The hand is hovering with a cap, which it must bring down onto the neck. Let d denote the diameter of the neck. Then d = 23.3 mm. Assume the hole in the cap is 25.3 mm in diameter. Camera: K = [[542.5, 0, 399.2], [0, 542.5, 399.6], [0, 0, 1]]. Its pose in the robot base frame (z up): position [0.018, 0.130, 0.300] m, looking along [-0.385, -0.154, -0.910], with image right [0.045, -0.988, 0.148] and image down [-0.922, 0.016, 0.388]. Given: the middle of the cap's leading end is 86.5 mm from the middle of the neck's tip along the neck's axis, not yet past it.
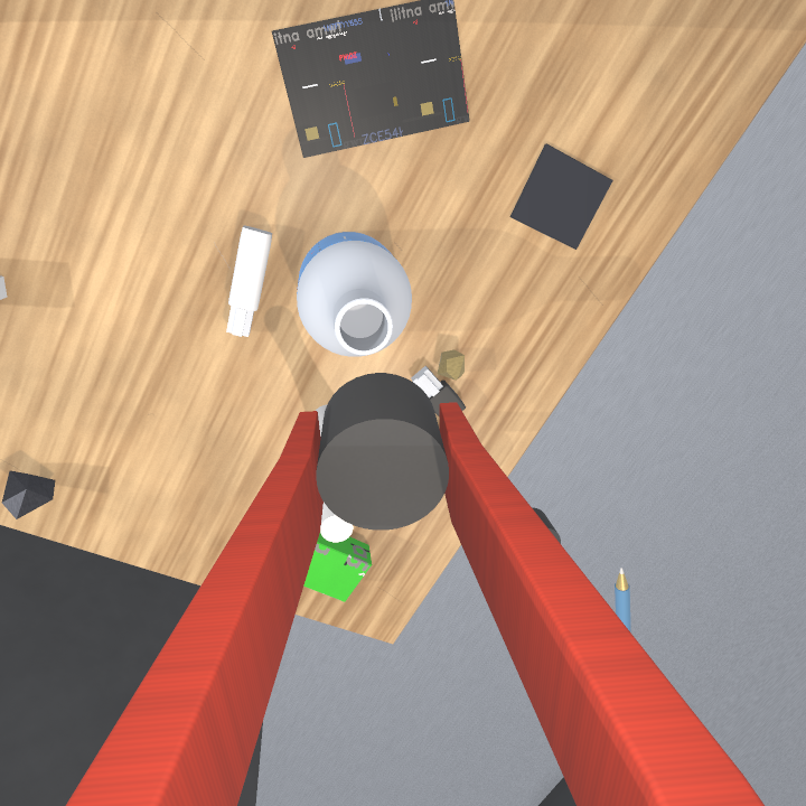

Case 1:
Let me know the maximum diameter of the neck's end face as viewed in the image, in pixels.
56 px
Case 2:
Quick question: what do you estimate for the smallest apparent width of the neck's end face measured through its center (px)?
54 px
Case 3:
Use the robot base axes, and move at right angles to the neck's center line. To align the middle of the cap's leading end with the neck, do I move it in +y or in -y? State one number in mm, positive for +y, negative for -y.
-3.7
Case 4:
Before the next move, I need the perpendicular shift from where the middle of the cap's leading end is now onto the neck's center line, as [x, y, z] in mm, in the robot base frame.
[1.1, -3.7, 0.0]
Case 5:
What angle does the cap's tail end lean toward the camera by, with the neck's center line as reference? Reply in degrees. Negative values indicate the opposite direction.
-2
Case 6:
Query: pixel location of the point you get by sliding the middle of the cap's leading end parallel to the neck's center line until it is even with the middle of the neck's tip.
[354, 330]
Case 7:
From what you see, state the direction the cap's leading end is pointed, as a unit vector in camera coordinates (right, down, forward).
[-0.06, -0.44, 0.90]
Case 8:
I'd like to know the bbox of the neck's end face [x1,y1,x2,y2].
[335, 299, 392, 354]
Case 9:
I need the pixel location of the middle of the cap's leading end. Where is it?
[379, 423]
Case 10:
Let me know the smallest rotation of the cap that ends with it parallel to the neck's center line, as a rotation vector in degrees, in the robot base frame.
[5, 3, 0]
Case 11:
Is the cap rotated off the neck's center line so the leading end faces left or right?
Right
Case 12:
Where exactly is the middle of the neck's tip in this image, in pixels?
[364, 327]
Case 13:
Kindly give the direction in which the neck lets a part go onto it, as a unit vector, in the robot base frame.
[0.00, 0.00, -1.00]
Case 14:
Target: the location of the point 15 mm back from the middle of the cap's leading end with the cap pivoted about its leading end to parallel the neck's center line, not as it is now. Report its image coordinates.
[387, 452]
